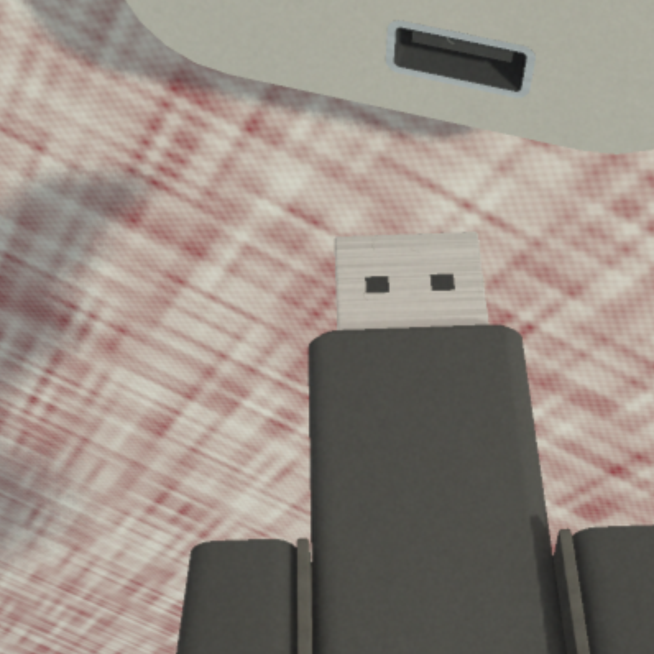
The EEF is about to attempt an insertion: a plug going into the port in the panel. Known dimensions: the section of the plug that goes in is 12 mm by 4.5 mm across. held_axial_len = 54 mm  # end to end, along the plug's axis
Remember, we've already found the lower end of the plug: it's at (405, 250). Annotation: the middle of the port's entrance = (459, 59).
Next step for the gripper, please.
Tilt the plug's tail end 16 degrees to the left and 8 degrees away from the viewer, pivoting on its tip. Twist it 3 degrees clockwise, as seen from its tail end. Shift the plug 1 mm to the left. Then slide it straight in.
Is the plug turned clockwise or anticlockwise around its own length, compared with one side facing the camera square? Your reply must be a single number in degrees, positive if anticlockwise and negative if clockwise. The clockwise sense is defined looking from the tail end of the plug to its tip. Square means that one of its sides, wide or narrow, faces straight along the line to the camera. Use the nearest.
-4
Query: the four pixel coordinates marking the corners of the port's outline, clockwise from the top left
(396, 25), (528, 53), (521, 92), (393, 65)
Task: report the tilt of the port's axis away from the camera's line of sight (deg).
44
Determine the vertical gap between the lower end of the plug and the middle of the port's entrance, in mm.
23
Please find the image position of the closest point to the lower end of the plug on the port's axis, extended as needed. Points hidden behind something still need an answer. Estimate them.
(396, 248)
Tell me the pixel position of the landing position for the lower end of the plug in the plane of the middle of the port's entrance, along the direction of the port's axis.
(467, 61)
